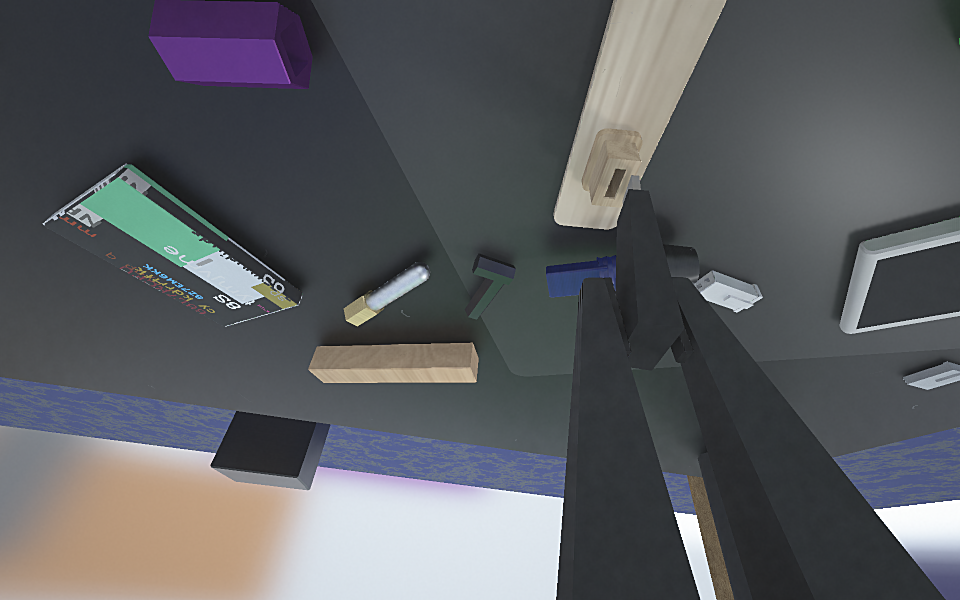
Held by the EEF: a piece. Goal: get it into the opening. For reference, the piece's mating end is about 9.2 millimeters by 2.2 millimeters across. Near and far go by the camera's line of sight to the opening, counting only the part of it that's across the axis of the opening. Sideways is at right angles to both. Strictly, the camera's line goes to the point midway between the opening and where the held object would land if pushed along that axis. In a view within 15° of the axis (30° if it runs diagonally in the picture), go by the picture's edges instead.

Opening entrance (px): (615, 184)
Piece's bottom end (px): (630, 187)
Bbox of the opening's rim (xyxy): [604, 169, 626, 198]
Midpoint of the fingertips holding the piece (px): (631, 282)
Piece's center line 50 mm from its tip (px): (643, 322)
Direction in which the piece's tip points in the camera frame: [0.19, -0.79, 0.59]
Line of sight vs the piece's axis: 36 degrees
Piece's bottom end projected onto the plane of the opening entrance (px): (629, 184)
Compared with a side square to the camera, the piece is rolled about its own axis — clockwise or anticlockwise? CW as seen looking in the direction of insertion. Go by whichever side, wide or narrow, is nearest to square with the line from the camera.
Clockwise
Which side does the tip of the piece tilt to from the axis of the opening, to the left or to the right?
Right
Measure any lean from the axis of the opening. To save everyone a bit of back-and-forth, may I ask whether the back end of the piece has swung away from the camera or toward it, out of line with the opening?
Toward
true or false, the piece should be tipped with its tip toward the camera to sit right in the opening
true
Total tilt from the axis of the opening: 6 degrees
